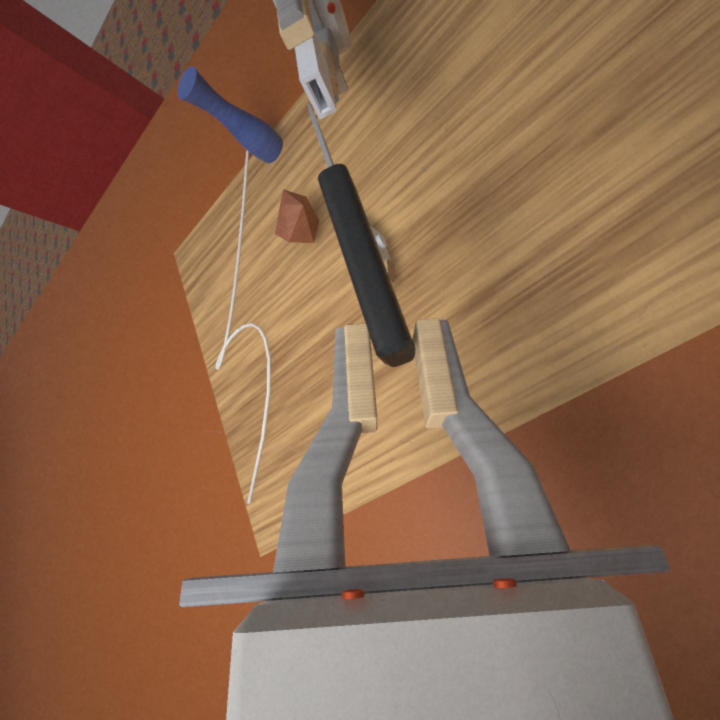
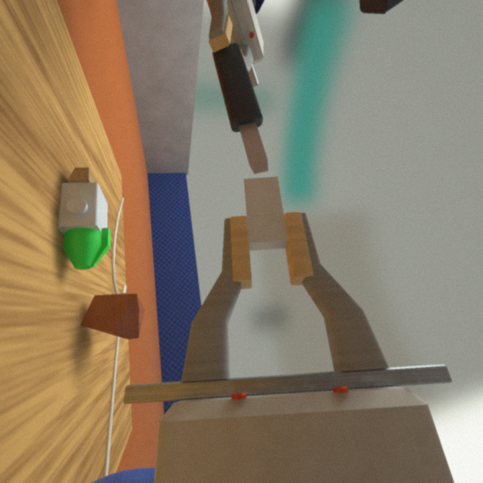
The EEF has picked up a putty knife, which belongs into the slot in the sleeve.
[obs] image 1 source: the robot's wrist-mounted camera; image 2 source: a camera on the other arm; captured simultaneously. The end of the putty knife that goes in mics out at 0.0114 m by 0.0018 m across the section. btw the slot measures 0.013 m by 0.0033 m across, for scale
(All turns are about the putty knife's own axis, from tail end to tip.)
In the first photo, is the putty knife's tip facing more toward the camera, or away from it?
away
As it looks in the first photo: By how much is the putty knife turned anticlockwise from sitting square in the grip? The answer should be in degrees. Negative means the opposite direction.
15
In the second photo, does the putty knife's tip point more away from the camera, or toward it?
toward
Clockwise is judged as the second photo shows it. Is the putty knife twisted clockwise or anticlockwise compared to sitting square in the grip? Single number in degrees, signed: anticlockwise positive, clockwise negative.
-15
